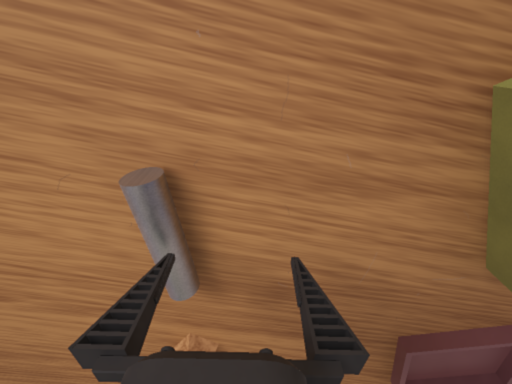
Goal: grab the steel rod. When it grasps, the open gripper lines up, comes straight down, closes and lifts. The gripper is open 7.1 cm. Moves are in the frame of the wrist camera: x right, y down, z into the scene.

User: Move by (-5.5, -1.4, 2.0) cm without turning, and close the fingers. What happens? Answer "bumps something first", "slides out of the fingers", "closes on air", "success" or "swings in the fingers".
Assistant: success

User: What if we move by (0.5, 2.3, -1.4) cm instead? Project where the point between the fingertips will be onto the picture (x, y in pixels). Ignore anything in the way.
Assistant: (239, 306)

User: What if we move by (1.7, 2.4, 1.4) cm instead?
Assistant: (259, 287)

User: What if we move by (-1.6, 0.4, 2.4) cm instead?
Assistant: (214, 253)

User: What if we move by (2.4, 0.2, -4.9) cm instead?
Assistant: (281, 296)

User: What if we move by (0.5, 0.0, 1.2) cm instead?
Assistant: (242, 252)

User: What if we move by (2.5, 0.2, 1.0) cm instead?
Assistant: (272, 256)

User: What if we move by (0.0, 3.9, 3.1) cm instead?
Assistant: (237, 297)

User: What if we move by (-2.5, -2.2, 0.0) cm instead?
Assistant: (191, 222)
